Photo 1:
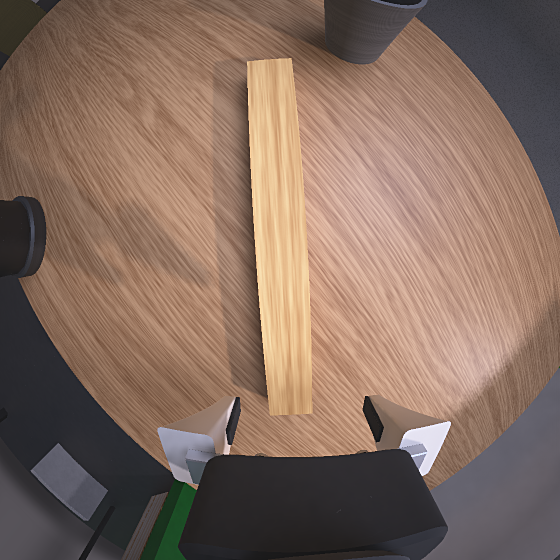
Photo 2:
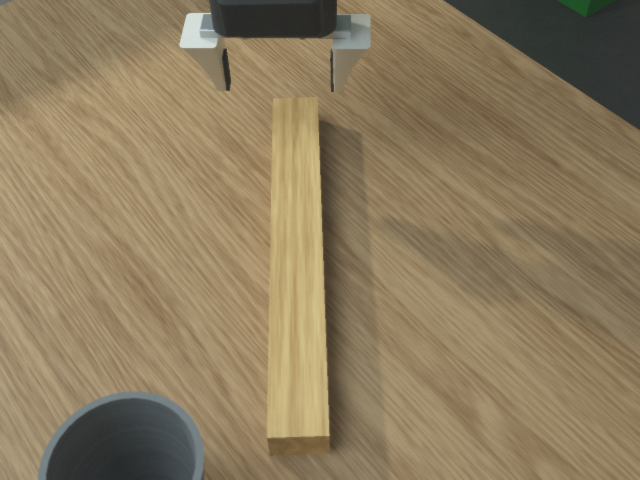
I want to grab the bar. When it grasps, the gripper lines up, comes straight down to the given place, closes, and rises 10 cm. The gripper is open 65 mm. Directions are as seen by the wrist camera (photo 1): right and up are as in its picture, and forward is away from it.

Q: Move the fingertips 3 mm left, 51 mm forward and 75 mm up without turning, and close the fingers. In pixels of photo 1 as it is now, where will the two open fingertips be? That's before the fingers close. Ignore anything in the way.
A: (244, 264) and (340, 265)

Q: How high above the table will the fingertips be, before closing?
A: 8 mm

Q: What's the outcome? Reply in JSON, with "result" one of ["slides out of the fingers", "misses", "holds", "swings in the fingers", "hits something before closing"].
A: {"result": "holds"}

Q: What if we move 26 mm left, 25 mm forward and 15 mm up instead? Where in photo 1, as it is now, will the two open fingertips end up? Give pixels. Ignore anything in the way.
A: (203, 360) and (310, 364)

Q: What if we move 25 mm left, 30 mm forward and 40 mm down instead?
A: (214, 431) and (308, 436)

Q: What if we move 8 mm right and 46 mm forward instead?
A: (262, 373) and (354, 372)

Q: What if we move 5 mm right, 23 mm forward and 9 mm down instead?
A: (255, 399) and (359, 397)

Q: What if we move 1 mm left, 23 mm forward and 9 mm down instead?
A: (244, 398) and (349, 398)

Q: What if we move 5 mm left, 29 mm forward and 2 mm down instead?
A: (239, 384) and (342, 385)

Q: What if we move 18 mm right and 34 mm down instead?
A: (274, 453) and (384, 447)

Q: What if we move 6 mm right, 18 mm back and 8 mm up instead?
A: (247, 407) and (388, 403)
